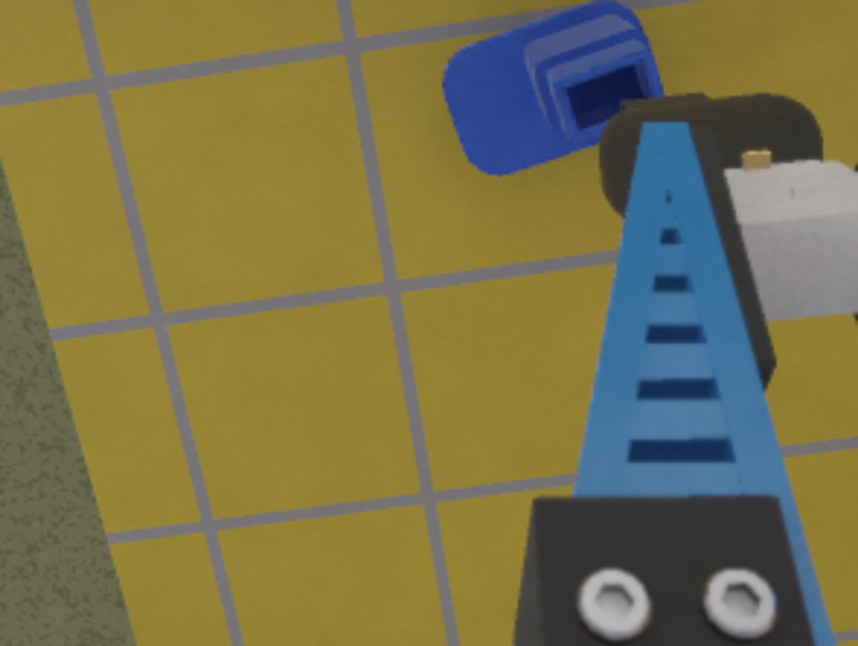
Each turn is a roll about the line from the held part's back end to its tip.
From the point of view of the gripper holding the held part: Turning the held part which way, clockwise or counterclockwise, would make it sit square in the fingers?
Clockwise
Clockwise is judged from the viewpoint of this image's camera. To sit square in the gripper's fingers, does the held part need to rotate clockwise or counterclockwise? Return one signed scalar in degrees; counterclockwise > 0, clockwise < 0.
-7
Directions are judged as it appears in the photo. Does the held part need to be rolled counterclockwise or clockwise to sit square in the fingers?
Clockwise
